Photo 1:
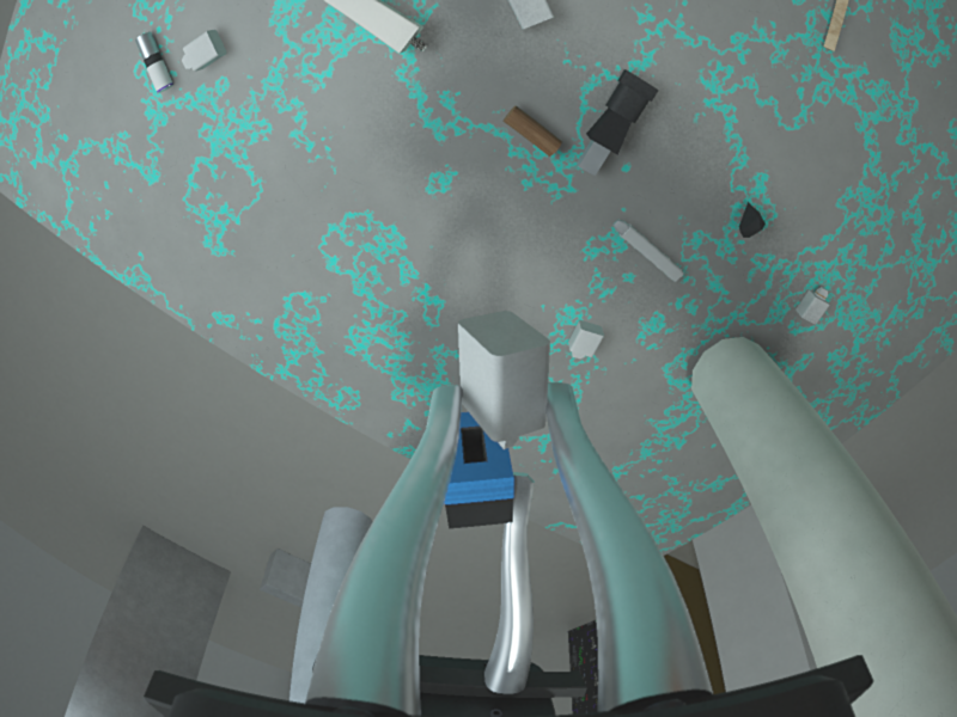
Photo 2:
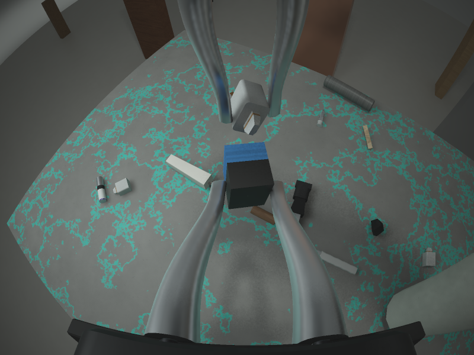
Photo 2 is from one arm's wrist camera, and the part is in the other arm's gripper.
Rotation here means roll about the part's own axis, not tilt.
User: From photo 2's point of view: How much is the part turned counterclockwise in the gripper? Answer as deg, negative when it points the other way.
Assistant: -27

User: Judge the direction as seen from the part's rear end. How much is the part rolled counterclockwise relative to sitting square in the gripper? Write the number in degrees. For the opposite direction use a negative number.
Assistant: +27
